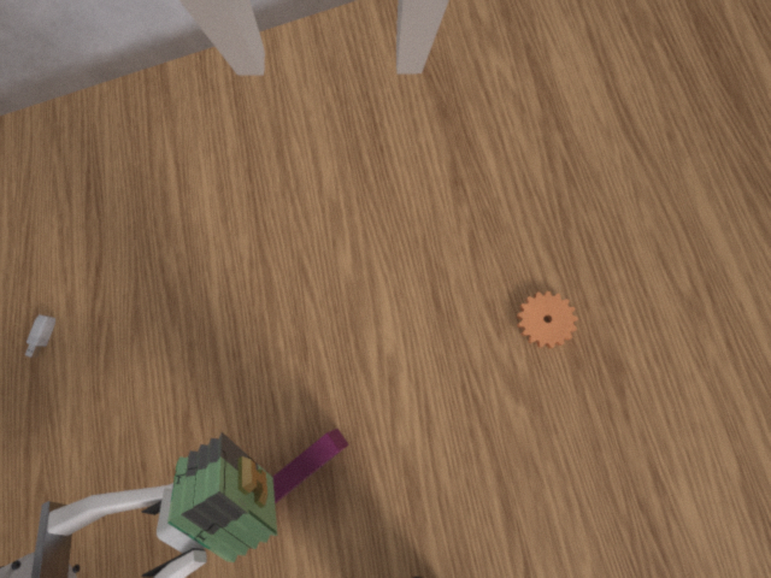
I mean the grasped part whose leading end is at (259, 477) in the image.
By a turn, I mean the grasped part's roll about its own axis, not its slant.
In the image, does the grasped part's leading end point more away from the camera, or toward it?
Toward
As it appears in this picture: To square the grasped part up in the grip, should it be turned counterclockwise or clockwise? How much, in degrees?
19 degrees counterclockwise
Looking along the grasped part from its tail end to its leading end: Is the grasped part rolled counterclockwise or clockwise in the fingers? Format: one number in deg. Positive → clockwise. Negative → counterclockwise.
-19
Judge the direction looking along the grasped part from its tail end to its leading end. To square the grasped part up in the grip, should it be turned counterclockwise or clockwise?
Clockwise
